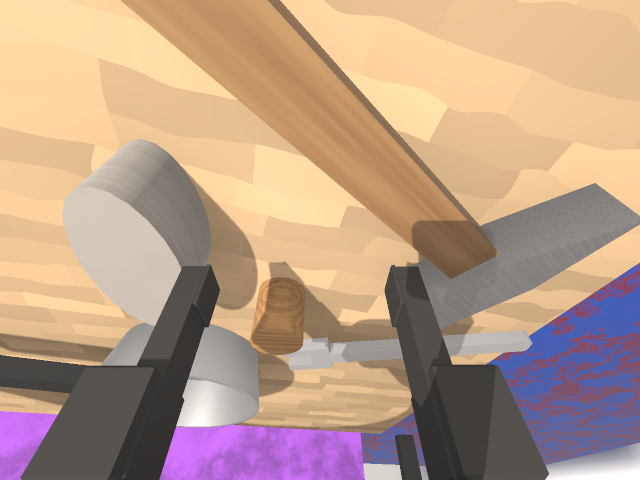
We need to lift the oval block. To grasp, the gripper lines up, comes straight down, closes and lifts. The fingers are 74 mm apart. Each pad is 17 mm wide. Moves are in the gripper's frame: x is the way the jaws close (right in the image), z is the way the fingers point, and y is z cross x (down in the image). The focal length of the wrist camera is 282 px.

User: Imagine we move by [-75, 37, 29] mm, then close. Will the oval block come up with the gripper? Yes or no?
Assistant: Yes
